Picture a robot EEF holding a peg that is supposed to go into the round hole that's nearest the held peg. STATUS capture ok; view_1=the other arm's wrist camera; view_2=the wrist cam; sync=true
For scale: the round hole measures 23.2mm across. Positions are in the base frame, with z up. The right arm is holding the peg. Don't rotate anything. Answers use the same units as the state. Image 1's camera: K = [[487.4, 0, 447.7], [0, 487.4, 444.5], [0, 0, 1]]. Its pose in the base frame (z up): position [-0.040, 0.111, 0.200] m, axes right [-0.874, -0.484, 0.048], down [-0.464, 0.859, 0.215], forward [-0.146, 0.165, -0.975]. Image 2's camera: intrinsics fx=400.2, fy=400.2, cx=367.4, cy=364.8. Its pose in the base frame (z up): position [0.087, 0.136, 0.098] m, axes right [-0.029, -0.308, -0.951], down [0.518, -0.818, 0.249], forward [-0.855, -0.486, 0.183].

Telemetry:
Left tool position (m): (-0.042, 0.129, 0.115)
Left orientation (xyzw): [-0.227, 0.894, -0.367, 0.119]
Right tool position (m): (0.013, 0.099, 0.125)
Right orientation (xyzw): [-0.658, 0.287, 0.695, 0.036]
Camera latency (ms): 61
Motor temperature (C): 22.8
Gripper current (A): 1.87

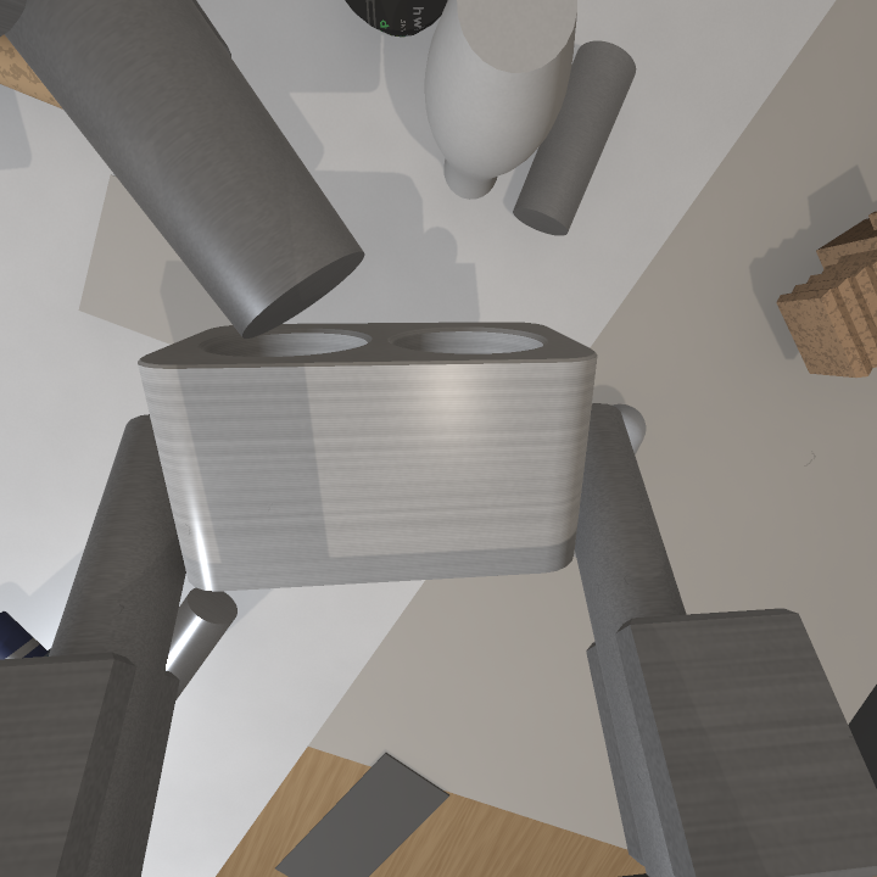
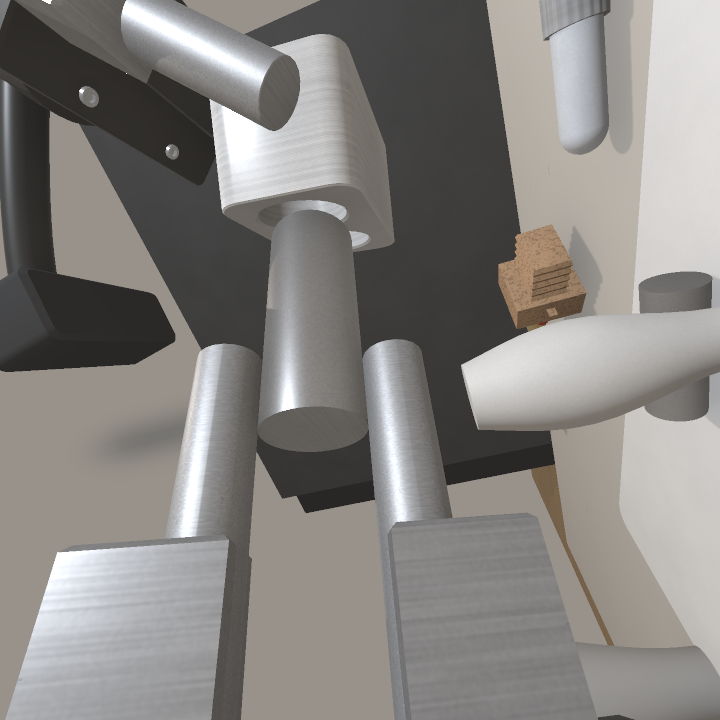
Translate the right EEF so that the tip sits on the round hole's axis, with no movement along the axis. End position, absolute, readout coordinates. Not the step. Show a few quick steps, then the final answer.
Now at (0.013, 0.099, 0.125)
Move by (0.002, 0.001, 0.001)
x: 0.013 + 0.002 = 0.015
y: 0.099 + 0.001 = 0.100
z: 0.125 + 0.001 = 0.126
Answer: (0.015, 0.100, 0.126)
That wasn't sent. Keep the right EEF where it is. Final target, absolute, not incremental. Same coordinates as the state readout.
(0.013, 0.099, 0.125)
